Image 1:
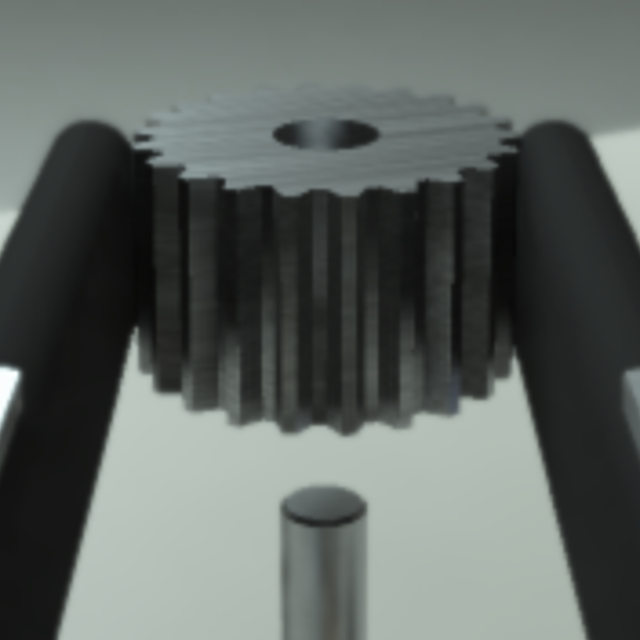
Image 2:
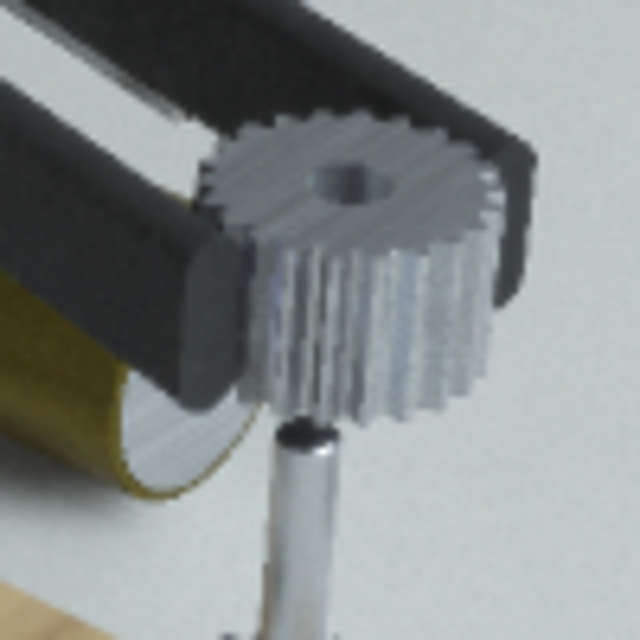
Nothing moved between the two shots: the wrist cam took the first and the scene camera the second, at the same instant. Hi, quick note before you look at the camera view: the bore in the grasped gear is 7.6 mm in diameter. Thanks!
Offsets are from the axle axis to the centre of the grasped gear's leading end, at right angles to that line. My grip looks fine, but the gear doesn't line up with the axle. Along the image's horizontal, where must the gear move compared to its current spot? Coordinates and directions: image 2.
To the left of it.
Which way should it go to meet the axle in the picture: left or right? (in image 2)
Left
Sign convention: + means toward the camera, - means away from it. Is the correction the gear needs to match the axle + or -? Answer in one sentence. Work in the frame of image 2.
The correction is -.
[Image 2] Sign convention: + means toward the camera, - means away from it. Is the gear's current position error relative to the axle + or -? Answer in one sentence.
The error is +.
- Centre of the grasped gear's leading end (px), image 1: (326, 354)
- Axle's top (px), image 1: (323, 502)
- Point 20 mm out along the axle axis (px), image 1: (324, 252)
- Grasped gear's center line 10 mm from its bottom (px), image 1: (326, 227)
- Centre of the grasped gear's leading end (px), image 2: (336, 348)
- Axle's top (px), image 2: (308, 432)
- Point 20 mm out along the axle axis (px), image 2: (323, 244)
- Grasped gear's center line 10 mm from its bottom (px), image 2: (343, 252)
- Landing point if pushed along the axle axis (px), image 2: (327, 448)
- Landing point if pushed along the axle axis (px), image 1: (326, 483)
